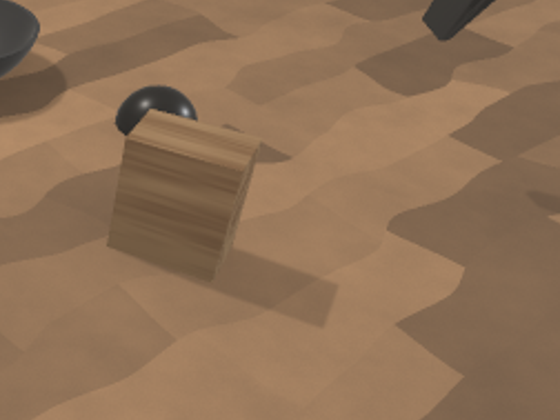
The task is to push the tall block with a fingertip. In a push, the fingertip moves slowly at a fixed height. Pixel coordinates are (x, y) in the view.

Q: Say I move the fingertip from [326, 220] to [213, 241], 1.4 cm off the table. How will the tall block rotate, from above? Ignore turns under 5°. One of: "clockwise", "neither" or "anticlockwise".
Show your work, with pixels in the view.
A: In the view, it goes mostly left.
The center of mass is at [181, 194]. Projected to the push's height, it's at [174, 222].
The push's line passes below the center of mass.
Pushing left, below the center of mass, turns it clockwise.
Answer: clockwise
